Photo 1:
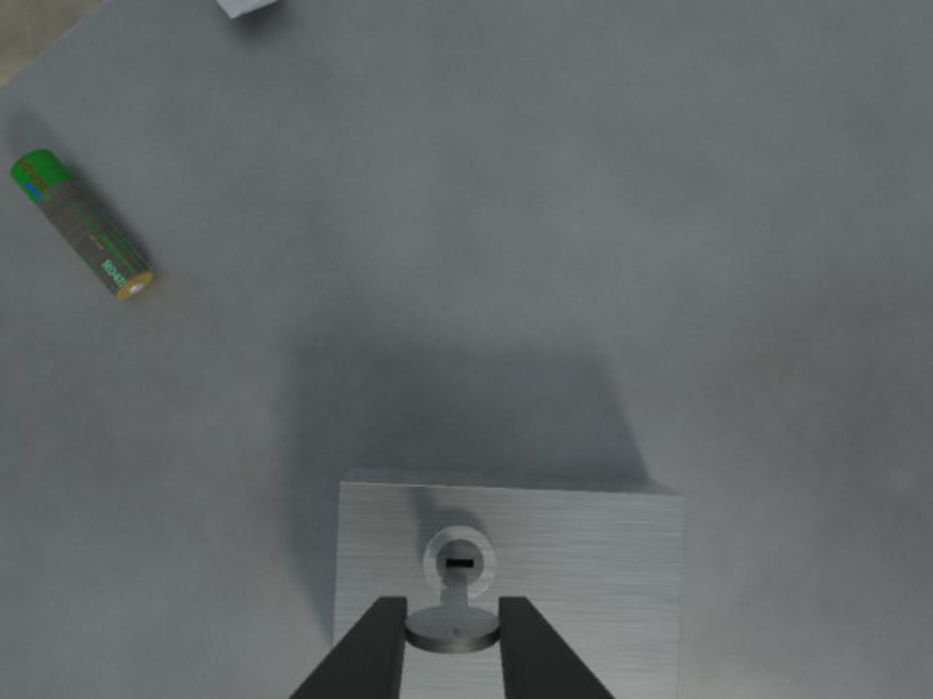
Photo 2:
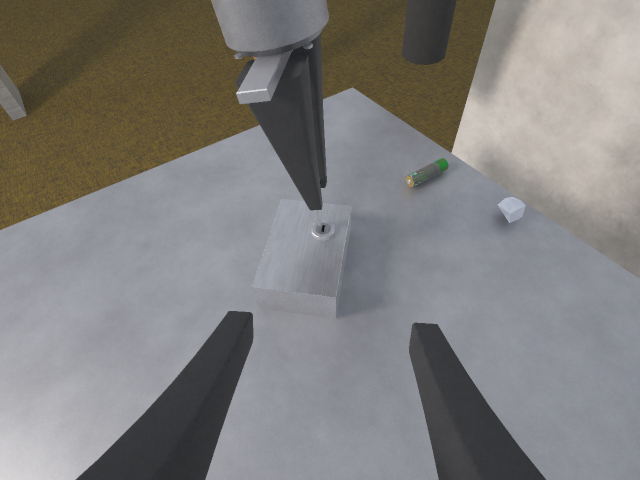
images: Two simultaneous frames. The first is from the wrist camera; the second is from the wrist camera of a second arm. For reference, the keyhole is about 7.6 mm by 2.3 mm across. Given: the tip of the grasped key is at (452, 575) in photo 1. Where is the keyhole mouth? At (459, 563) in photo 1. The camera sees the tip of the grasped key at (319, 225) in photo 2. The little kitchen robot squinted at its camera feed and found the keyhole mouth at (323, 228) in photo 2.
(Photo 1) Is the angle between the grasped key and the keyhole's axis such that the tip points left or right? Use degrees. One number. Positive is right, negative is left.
+2
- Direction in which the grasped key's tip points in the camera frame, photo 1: [-0.02, 0.00, 1.00]
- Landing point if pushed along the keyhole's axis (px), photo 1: (452, 574)
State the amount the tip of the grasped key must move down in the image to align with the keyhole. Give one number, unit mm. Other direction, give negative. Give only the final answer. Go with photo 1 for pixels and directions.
-3.0
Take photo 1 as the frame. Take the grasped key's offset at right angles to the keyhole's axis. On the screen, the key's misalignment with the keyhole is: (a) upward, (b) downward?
(b) downward
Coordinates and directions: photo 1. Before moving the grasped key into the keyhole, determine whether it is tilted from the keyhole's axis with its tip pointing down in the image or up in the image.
Up
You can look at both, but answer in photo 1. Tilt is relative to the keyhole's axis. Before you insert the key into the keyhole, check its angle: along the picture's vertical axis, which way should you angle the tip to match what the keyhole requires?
Down
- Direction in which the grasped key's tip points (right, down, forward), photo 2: [0.06, 0.66, 0.75]
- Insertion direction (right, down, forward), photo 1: [-0.05, 0.03, 1.00]
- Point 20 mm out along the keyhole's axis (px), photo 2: (322, 212)
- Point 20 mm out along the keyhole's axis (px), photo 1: (463, 583)
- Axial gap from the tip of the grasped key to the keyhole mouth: 1.8 mm
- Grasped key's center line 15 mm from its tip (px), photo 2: (318, 212)
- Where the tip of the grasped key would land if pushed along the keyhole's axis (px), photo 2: (320, 226)
